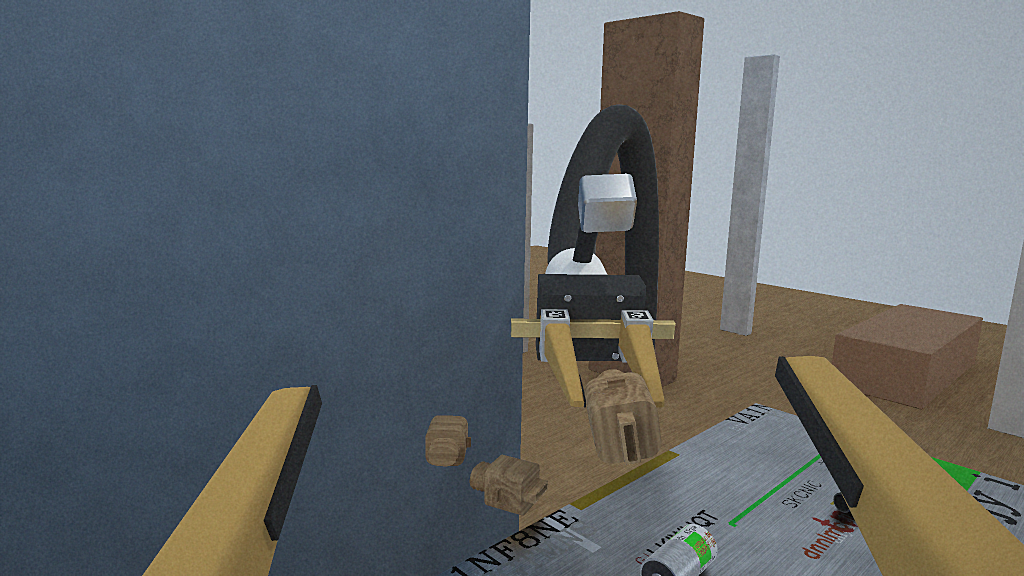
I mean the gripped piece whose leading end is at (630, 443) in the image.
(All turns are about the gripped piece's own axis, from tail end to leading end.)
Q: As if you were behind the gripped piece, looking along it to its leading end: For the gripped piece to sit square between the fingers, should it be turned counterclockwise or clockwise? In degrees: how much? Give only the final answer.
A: 12 deg counterclockwise
